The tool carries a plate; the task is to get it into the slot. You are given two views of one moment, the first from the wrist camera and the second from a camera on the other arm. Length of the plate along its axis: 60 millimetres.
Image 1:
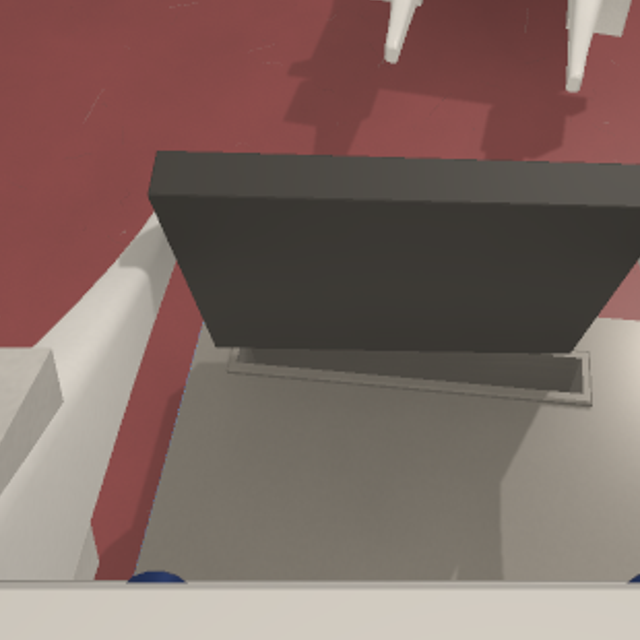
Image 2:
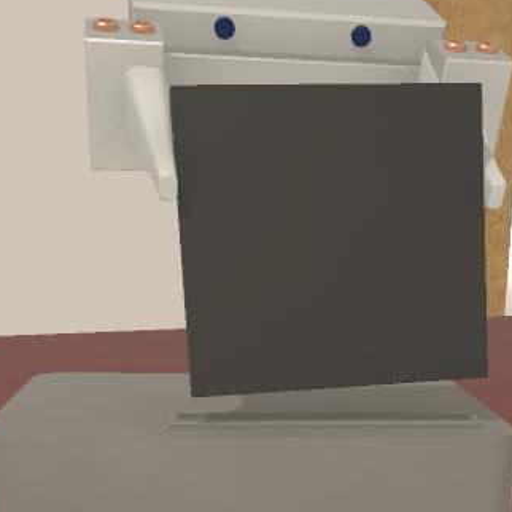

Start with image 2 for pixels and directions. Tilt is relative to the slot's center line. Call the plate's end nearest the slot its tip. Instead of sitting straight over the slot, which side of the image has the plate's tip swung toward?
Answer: Right
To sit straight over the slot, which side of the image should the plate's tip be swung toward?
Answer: Left
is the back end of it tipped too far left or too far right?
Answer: left
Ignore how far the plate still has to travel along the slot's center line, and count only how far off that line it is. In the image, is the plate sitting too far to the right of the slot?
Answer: Yes
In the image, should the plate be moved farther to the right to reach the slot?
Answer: No
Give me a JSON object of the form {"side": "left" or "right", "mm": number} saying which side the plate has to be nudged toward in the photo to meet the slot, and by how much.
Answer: {"side": "left", "mm": 3.0}
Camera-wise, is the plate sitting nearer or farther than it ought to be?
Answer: nearer
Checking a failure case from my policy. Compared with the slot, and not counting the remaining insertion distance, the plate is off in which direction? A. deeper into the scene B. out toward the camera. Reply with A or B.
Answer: B
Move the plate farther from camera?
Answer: Yes
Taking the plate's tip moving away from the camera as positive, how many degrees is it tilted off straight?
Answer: -6°
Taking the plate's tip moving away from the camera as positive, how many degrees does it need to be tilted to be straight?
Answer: 6°
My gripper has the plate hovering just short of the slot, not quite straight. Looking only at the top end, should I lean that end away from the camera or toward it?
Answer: Toward the camera.
